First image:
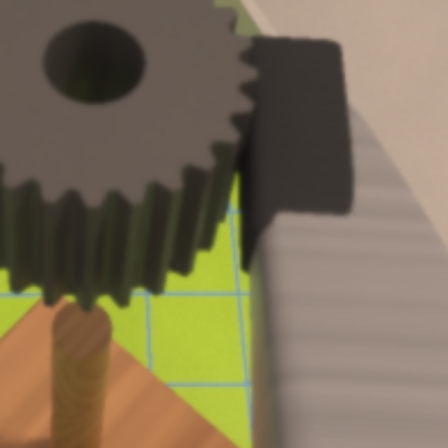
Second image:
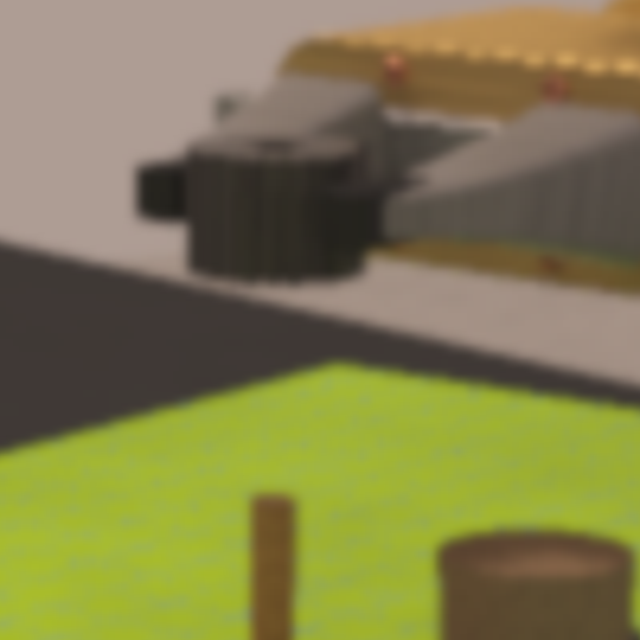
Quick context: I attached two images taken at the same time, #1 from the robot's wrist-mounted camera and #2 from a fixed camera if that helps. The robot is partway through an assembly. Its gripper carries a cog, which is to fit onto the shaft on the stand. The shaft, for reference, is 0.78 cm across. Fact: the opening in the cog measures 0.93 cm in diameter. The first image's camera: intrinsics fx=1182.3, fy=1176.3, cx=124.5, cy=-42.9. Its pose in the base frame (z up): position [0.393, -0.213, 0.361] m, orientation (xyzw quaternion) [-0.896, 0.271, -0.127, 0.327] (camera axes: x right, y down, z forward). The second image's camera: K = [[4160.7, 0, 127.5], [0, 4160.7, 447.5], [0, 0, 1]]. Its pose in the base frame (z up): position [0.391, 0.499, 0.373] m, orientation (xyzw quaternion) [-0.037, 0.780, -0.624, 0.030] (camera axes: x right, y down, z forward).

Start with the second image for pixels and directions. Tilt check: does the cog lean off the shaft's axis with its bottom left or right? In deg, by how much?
0 deg
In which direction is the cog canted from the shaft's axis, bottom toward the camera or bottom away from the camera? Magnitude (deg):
0 deg
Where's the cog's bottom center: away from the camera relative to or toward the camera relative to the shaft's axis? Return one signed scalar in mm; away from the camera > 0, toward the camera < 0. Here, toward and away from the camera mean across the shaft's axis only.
-0.1
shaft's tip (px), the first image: (82, 328)
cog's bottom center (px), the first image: (88, 176)
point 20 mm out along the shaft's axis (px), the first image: (86, 256)
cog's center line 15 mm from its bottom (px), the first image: (92, 95)
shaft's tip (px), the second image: (272, 498)
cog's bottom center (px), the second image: (275, 271)
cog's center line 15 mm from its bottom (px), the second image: (276, 179)
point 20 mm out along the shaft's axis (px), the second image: (273, 378)
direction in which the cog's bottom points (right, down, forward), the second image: [0.00, 0.98, 0.22]
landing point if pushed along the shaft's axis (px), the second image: (274, 498)
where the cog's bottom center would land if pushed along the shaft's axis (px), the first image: (80, 328)
